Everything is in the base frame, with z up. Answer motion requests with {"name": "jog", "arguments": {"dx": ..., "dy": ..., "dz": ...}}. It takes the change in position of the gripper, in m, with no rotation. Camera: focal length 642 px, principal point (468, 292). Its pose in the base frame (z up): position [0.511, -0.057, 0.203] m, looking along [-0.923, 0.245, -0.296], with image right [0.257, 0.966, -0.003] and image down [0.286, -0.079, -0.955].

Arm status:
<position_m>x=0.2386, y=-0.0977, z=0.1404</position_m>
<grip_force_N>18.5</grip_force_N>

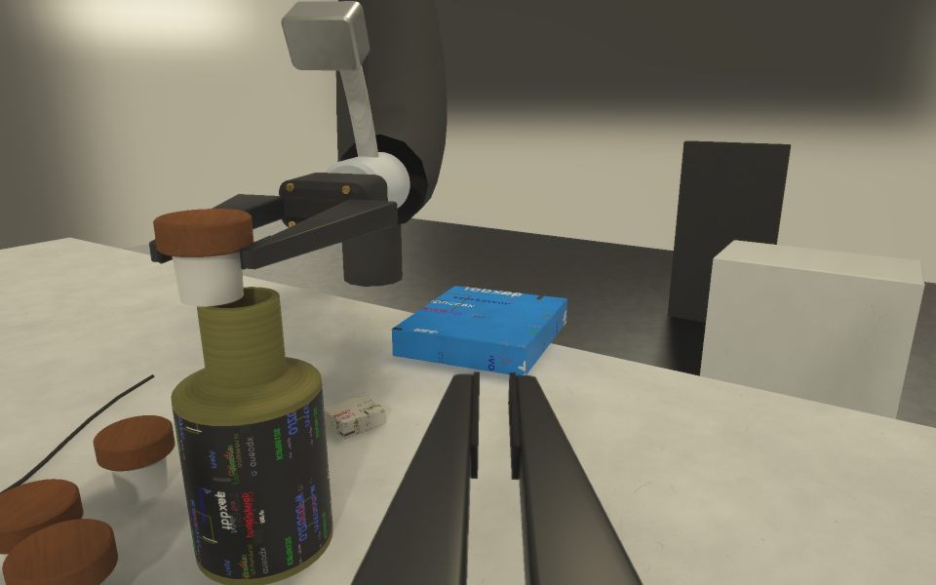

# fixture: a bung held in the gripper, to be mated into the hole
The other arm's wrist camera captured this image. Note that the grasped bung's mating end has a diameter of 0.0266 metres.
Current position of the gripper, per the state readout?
x=0.2386, y=-0.0977, z=0.1404
